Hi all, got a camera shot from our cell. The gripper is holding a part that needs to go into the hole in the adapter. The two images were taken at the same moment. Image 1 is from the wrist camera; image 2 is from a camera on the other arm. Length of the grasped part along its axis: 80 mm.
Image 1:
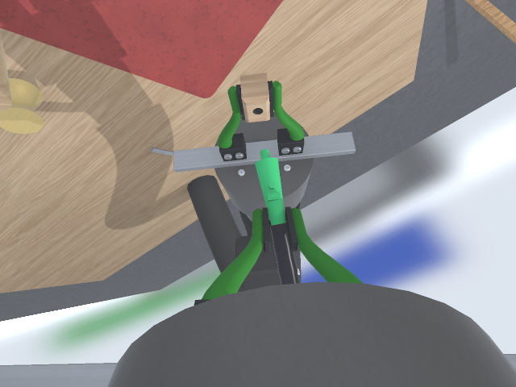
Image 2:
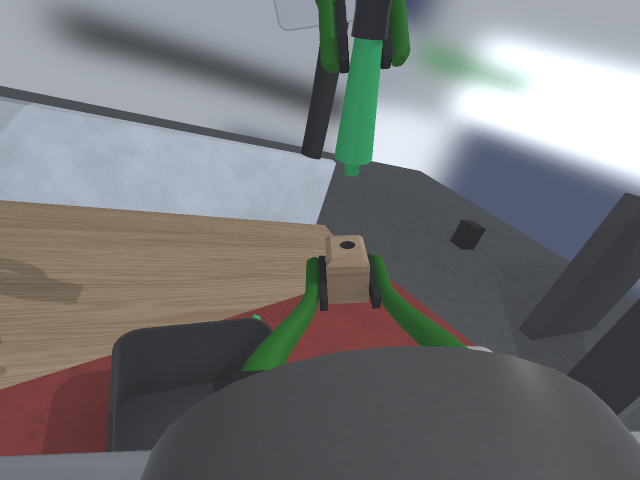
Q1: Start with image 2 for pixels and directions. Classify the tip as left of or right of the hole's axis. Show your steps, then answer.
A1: Tip at (351, 173), hole at (347, 244)
Gap along the axis ≈ 23.7 mm
Pushed straight in, it lands at (350, 242)
Its miss has a component of 3.2 px right
Scale that way ≈ 3.02 px/mm
Offset = 3.2 / 3.02 = 1.1 mm
Answer: right
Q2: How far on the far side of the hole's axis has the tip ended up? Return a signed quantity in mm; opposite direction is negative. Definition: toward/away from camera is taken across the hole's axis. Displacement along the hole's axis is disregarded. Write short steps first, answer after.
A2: Image 2: tip at (351, 173), hole at (347, 244)
Image 1: tip at (264, 150), hole at (257, 111)
Let g be the gap along the axis, d the offset away from image 2's camera, and s the offset to the right in image 2
s ≈ 1.1 mm
In image 2 it looks 21.3 mm out along the axis: 0.87 g + 0.5 d = 21.3
In image 1 it looks 17.8 mm out along the axis: 0.79 g - 0.61 d + 0.05 s = 17.8
Solving: g = 23.6 mm, d = 1.5 mm
Answer: 1.5
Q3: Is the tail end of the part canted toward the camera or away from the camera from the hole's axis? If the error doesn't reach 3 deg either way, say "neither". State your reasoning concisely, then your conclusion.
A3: If it were straight, the part would be seen about 72° from end-on
It's seen about 62° from end-on
Its tail end leans 72 - 62 = 10° toward the camera, so its tip points away from the camera
Answer: toward
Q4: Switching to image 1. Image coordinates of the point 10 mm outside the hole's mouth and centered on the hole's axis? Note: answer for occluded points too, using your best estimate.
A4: (259, 128)
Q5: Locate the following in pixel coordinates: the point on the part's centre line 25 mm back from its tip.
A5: (274, 202)
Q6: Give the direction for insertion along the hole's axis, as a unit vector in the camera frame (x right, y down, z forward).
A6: [-0.08, -0.93, 0.35]
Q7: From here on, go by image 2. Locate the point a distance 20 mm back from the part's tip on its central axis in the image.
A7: (360, 104)
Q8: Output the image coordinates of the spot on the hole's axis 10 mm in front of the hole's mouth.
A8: (347, 217)
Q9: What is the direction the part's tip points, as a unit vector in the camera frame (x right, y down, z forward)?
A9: [-0.06, 0.77, 0.63]
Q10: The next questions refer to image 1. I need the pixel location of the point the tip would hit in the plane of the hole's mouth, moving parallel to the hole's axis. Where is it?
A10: (260, 109)
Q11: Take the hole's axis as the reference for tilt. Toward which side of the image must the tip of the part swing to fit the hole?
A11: Right
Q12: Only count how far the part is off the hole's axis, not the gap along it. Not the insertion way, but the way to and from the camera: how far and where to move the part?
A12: 1.5 mm farther from the camera
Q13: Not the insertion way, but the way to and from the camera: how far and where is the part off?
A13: 1.5 mm too close to the camera
